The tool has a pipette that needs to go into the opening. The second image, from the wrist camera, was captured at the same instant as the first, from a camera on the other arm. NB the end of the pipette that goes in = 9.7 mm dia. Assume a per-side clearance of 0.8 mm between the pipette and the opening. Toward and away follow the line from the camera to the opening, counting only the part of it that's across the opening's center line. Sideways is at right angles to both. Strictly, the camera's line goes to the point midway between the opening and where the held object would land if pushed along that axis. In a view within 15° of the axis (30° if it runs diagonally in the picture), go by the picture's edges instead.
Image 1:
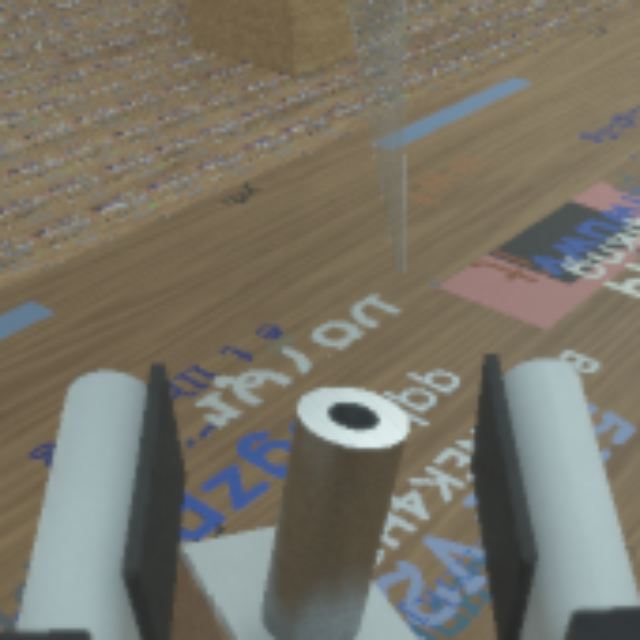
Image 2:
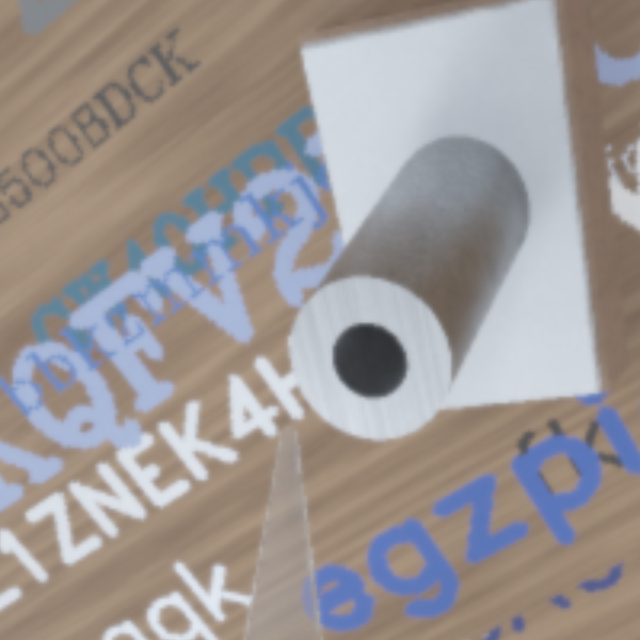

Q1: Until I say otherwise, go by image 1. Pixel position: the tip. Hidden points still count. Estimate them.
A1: [401, 271]

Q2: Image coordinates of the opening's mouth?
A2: [353, 416]

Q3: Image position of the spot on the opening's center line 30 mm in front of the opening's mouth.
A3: [380, 288]

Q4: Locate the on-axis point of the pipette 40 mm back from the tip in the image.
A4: [380, 54]

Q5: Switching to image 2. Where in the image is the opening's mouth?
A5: [369, 361]

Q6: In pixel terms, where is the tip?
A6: [288, 432]

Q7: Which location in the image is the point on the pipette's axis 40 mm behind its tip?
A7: [283, 633]

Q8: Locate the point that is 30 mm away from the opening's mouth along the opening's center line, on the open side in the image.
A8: [308, 463]

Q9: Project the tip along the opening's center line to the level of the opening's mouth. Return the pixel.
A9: [370, 304]

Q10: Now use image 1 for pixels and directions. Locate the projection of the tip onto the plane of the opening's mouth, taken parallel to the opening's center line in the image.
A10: [364, 437]

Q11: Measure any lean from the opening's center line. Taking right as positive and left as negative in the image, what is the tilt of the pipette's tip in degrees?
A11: 16°

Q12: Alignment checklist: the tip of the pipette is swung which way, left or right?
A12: right

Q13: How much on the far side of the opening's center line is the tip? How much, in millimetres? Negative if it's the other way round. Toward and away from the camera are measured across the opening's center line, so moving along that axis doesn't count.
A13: -7.7

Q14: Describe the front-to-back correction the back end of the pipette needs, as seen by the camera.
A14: Leaning away from the camera

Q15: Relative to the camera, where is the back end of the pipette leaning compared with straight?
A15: Toward the camera
